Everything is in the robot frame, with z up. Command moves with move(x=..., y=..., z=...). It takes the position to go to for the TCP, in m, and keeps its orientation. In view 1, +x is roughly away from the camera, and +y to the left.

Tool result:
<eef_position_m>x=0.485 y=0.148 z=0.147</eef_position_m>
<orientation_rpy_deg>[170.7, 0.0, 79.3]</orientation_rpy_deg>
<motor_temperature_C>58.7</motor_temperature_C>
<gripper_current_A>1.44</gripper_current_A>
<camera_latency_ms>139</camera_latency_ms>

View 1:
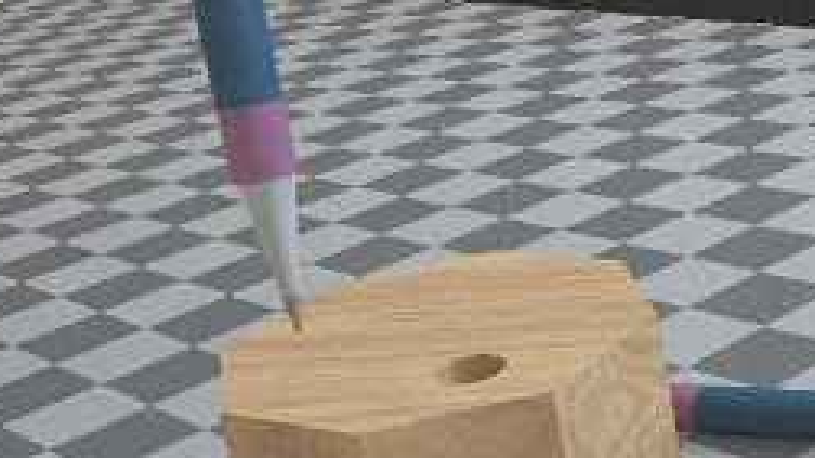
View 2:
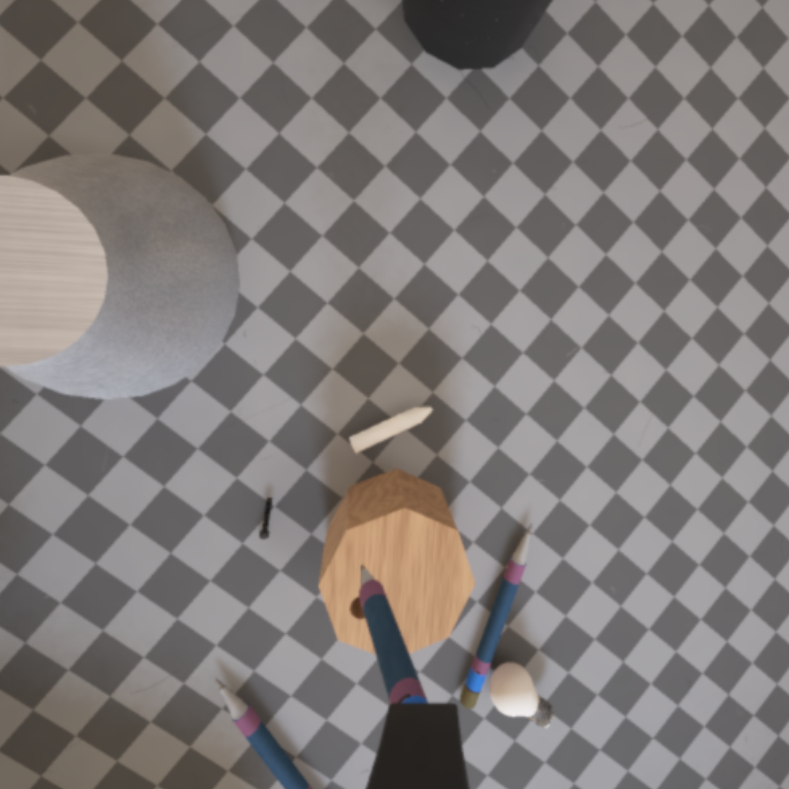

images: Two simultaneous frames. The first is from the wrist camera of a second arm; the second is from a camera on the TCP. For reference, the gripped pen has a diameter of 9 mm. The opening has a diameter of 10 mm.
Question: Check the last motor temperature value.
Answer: 58.7 C
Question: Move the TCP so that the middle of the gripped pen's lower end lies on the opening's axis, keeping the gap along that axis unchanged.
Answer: move(x=0.481, y=0.126, z=0.147)
